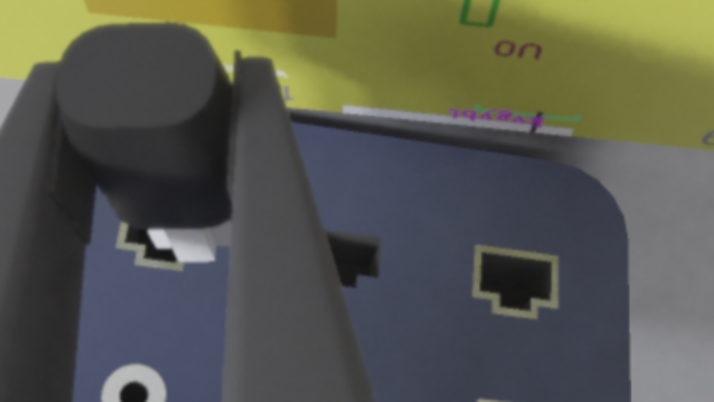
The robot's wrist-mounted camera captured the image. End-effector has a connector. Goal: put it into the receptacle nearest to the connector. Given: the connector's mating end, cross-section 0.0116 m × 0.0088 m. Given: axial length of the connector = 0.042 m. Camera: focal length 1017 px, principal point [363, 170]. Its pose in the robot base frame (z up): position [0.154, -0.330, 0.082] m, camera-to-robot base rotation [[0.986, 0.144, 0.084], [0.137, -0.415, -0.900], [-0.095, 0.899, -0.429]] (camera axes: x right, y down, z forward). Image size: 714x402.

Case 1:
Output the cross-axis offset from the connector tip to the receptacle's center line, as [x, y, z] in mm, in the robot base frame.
[-6.1, 0.0, -4.5]

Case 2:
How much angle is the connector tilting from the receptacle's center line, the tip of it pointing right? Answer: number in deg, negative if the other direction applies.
9

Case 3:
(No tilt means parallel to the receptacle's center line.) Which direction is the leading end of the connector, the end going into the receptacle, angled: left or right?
right

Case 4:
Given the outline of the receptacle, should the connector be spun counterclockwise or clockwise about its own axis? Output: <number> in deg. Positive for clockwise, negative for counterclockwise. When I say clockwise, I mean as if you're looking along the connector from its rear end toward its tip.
6

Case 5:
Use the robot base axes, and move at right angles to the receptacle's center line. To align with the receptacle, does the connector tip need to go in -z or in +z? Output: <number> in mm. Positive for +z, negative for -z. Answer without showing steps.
-4.5

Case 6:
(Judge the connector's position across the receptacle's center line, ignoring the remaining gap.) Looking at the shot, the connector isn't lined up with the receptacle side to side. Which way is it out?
Right

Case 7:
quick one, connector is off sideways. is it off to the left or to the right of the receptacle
to the right

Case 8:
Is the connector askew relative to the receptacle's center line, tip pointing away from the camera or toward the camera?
Toward

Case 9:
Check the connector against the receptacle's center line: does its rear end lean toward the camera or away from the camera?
Away

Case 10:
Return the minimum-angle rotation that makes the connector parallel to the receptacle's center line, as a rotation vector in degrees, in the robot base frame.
[0, 0, -9]

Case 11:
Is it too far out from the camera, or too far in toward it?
Too far in toward the camera, 5.7 mm.

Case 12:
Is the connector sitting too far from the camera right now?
No

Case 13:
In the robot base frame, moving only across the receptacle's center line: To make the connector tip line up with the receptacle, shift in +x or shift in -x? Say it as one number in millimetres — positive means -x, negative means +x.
6.1

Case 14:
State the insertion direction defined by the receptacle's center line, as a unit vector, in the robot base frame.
[0.00, -1.00, 0.00]
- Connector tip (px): [199, 225]
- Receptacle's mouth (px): [166, 227]
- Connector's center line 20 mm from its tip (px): [173, 163]
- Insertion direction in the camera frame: [-0.14, 0.41, 0.90]
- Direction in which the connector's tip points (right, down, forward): [0.02, 0.44, 0.90]
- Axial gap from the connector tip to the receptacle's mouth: 14.5 mm
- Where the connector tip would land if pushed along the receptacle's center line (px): [200, 259]
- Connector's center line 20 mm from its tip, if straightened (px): [198, 167]
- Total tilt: 9°
